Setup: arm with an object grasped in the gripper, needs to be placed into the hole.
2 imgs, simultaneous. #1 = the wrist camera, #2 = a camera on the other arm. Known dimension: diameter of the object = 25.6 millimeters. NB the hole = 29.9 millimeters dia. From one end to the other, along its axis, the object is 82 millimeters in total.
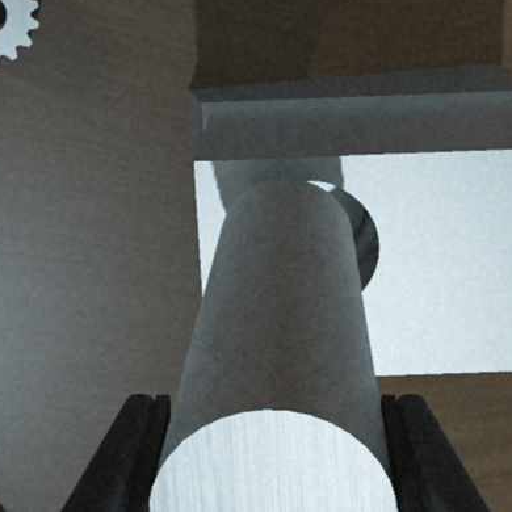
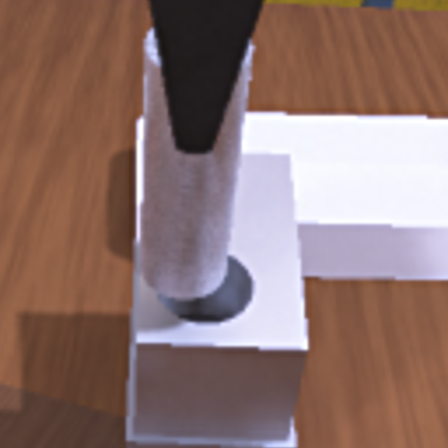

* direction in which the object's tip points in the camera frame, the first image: [0.03, -0.26, 0.97]
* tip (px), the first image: (286, 242)
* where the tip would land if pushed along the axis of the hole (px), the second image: (180, 295)
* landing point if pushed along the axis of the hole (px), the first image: (285, 217)
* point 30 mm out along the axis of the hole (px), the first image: (314, 311)
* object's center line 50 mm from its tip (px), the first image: (280, 369)

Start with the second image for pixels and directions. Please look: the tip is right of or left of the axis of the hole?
left

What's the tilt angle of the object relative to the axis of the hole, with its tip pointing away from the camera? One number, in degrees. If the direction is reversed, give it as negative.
+2

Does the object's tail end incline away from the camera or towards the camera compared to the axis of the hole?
towards

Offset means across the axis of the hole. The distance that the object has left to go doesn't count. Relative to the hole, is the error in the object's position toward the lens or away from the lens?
Toward the lens

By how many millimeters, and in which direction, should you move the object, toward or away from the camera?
5.0 mm away from the camera
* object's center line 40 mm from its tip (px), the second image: (190, 168)
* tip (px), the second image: (183, 264)
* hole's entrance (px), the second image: (204, 285)
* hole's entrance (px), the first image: (308, 249)
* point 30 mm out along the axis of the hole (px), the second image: (211, 216)
